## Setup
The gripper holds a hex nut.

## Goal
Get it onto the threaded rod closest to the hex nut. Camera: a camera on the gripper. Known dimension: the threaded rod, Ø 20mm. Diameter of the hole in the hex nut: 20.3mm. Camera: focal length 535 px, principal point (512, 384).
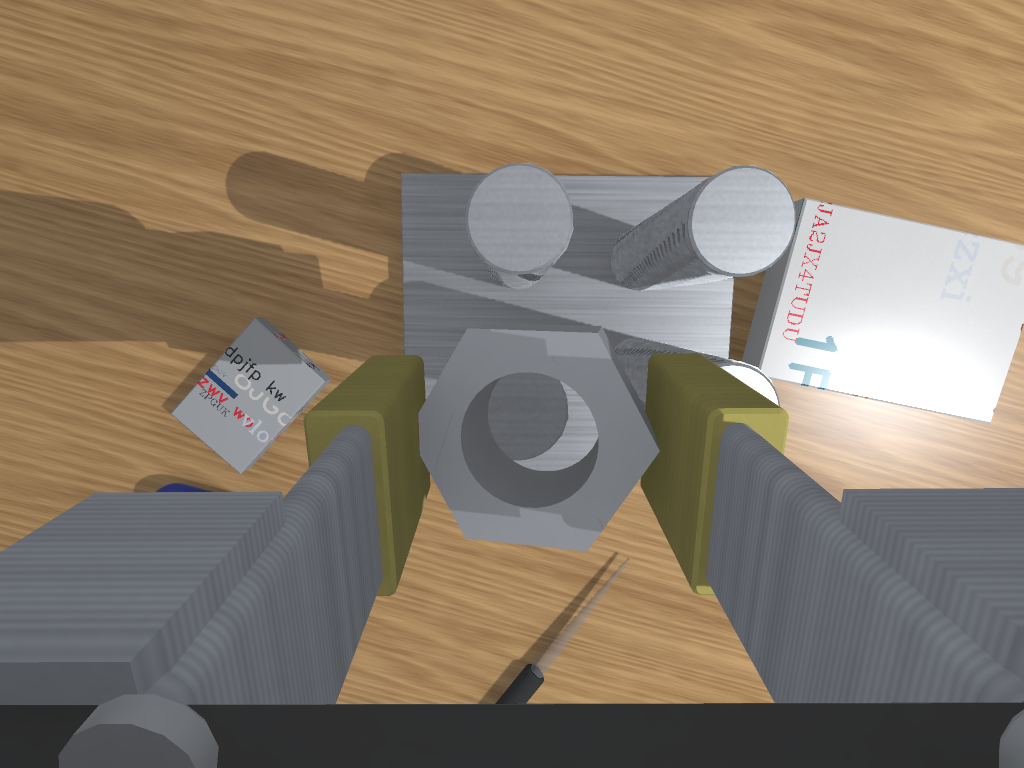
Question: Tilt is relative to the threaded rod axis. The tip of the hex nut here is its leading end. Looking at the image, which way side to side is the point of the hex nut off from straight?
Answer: Right
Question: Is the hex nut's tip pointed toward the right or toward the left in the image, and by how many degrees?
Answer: Toward the right, 10.8°
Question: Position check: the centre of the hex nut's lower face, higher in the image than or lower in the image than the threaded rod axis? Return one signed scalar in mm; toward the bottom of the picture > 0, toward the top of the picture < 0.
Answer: -0.3
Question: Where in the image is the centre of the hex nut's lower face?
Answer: (543, 415)
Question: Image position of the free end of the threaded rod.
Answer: (516, 411)
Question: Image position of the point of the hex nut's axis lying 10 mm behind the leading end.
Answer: (535, 429)
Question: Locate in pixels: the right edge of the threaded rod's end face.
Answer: (565, 411)
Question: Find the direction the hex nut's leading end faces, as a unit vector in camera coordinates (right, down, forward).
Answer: [0.19, -0.16, 0.97]
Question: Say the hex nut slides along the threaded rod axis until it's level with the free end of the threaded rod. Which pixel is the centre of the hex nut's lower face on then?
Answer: (542, 409)
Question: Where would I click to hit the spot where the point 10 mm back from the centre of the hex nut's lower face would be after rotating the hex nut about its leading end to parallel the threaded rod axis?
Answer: (547, 428)
